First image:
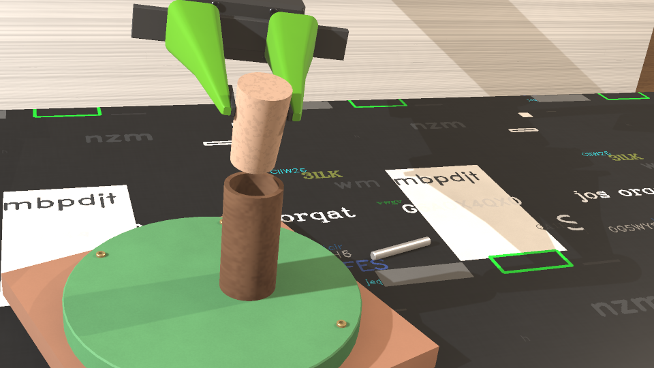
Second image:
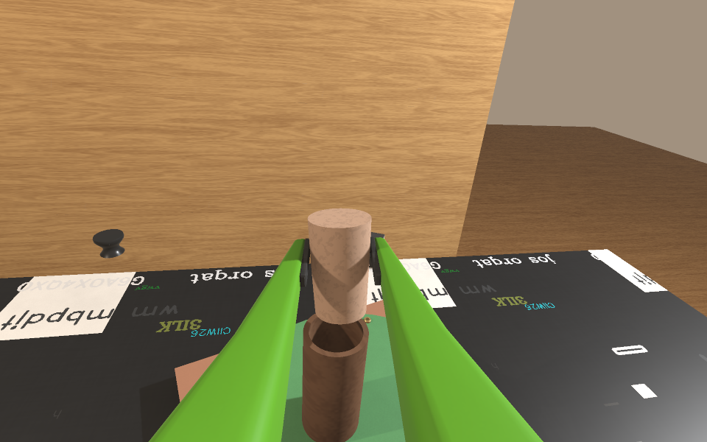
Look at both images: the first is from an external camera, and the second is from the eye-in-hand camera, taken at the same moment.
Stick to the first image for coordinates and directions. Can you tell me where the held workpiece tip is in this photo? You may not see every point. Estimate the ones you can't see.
[252, 160]
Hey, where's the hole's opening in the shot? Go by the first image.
[254, 184]
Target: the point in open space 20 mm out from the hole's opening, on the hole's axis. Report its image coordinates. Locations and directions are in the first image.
[256, 147]
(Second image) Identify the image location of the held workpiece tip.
[340, 309]
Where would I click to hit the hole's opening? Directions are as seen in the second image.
[336, 330]
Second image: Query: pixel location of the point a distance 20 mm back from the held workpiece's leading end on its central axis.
[340, 267]
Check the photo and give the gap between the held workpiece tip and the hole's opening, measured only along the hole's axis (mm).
12.8
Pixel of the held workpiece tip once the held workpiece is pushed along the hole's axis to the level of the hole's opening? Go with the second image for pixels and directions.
[339, 331]
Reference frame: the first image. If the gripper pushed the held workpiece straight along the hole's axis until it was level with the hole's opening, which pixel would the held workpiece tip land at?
[251, 183]
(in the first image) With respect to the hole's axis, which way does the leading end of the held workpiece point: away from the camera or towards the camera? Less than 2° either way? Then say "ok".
Away
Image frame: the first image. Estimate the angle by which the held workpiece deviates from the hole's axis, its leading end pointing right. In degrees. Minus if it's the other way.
-5
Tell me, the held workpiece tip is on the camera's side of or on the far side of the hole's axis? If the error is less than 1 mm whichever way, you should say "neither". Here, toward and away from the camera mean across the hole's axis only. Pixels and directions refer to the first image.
neither
